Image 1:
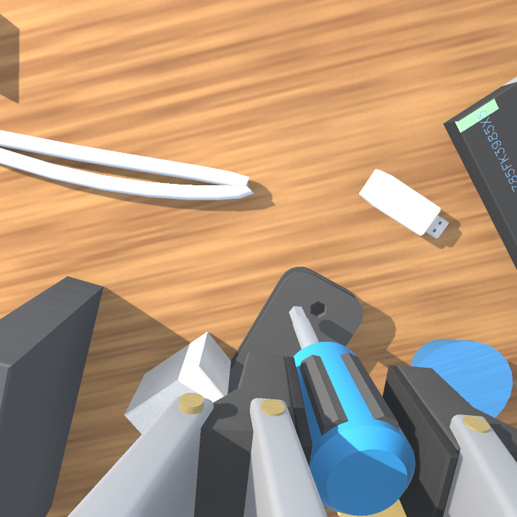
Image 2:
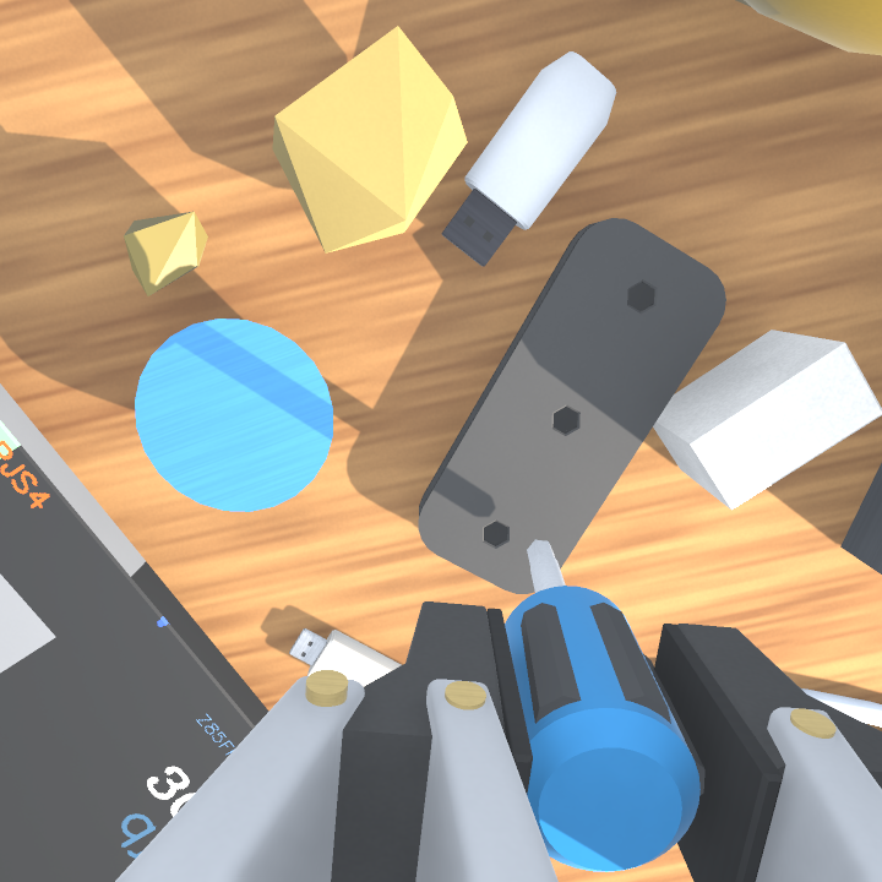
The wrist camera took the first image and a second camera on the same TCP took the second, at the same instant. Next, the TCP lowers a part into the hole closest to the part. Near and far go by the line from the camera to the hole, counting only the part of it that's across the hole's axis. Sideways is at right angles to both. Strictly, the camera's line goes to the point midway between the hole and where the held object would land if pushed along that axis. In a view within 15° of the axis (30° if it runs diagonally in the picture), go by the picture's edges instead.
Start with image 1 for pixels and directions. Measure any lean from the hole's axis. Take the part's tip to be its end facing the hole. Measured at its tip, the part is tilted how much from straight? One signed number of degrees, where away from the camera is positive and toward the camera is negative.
-3°
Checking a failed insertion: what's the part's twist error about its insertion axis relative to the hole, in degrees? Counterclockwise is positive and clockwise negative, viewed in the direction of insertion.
23°
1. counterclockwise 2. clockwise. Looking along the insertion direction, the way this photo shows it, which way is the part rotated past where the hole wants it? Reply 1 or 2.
1
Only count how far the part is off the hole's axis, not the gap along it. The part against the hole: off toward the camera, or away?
toward the camera
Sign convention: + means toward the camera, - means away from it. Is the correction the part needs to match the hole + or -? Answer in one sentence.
The correction is -.
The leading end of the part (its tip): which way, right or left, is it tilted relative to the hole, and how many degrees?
Left, 2°
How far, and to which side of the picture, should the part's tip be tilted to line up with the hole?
2° to the right
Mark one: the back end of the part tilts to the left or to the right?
right
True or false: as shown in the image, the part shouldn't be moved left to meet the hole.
True
